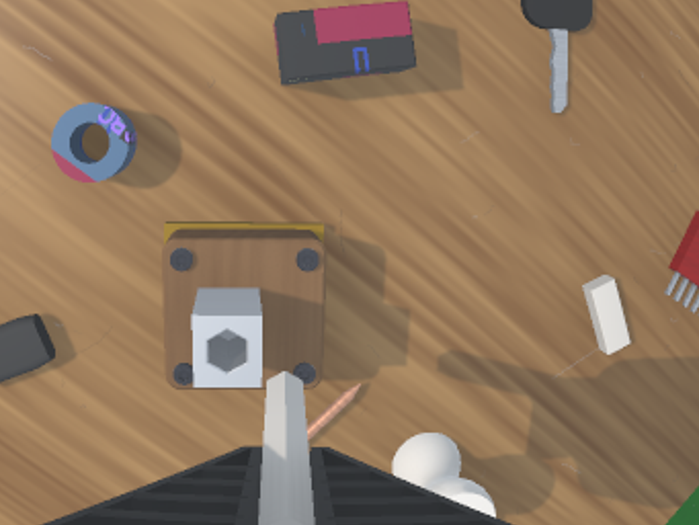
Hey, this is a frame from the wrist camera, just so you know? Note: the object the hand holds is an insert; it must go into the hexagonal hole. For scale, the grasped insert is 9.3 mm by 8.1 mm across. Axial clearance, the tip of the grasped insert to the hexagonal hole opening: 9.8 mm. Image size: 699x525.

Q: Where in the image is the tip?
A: [284, 390]
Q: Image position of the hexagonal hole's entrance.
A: [227, 351]
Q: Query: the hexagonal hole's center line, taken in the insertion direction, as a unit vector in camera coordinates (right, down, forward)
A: [-0.08, -0.24, 0.97]
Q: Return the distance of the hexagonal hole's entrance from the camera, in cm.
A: 16.1 cm
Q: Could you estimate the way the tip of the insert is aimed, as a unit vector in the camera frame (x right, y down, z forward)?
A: [-0.02, -0.22, 0.98]
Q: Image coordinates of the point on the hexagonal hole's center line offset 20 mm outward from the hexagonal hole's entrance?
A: [226, 382]
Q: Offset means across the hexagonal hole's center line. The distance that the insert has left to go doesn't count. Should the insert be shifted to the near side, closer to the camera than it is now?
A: Yes
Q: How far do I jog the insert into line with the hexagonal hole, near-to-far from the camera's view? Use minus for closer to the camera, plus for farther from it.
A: -6.8 mm
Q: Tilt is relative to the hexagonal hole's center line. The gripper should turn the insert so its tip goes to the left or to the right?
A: So the tip goes to the left.
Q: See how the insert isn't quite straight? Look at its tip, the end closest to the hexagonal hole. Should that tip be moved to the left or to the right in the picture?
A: Left
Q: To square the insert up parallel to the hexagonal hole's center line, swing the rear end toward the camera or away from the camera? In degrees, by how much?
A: 2° away
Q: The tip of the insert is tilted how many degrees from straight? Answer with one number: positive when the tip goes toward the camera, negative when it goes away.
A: -2°
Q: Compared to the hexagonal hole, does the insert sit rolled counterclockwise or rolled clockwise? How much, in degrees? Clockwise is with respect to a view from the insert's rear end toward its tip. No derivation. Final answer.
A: 0°
